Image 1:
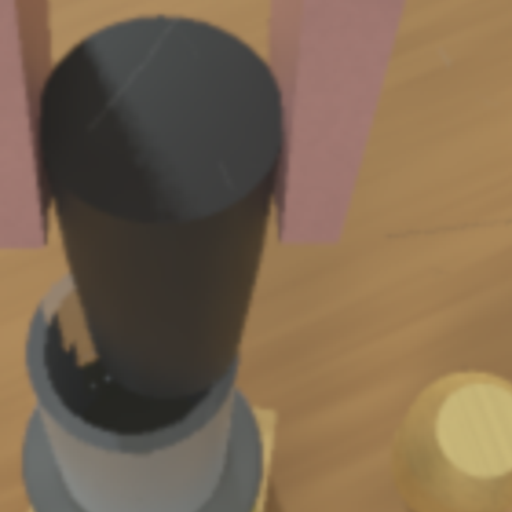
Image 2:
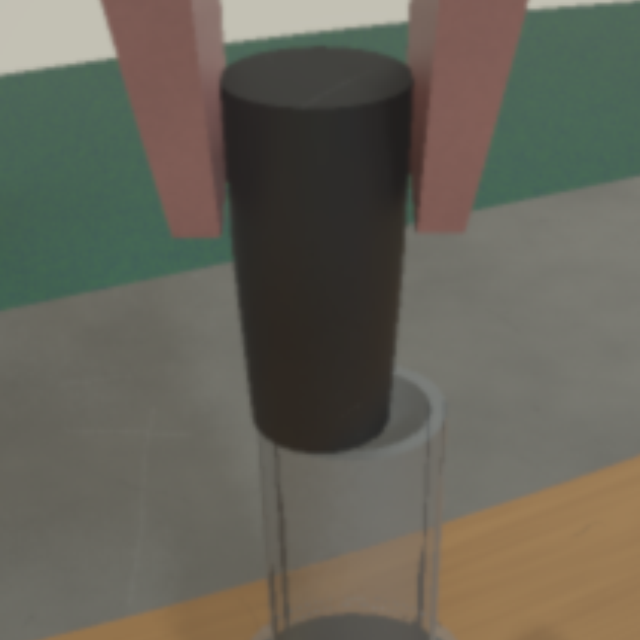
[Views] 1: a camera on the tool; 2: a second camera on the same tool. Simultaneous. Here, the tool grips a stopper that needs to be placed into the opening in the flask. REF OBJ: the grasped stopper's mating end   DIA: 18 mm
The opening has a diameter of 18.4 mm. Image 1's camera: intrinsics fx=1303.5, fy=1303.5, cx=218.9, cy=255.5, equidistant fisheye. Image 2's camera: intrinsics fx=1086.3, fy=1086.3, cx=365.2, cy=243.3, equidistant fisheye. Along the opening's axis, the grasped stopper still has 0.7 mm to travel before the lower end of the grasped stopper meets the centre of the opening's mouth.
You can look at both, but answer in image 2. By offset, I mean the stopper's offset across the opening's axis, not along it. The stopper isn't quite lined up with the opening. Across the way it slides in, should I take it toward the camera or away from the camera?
away
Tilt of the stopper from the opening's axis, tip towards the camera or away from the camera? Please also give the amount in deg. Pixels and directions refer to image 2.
Away, 4 degrees
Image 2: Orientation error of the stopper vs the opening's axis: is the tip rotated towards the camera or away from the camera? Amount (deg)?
Away, 4 degrees
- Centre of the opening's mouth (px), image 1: [132, 349]
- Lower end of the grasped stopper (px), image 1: [166, 327]
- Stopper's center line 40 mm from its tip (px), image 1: [160, 114]
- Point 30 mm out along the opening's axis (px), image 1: [121, 229]
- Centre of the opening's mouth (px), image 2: [351, 406]
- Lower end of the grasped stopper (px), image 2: [320, 411]
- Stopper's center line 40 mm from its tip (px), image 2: [316, 75]
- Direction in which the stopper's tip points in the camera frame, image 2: [-0.01, 0.89, 0.46]
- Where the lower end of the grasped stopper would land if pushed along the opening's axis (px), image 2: [321, 417]
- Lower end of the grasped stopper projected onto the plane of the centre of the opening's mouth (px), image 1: [166, 329]
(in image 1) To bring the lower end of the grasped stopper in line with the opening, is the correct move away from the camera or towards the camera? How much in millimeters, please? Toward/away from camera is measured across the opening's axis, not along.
Towards, 2 mm
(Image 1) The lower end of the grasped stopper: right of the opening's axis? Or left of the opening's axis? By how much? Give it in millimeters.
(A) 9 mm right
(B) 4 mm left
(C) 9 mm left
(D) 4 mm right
D
